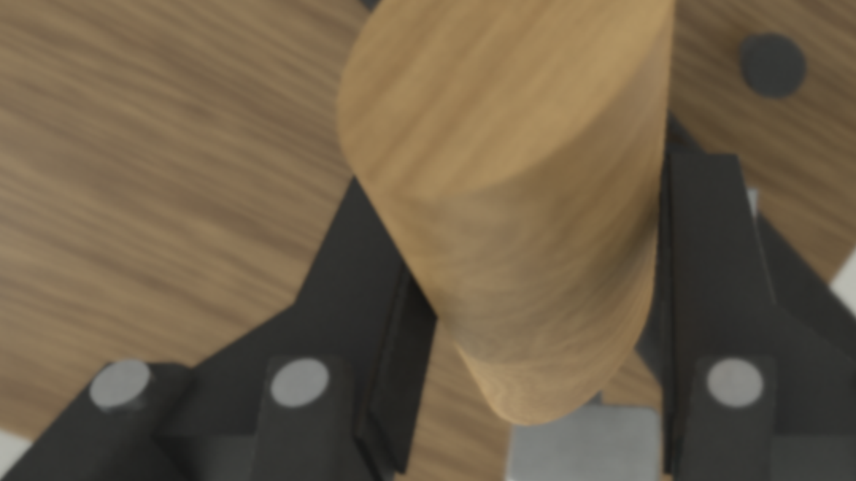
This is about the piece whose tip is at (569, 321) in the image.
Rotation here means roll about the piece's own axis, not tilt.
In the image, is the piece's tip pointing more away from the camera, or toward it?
Away
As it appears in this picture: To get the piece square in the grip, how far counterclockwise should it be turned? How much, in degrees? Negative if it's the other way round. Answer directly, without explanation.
32
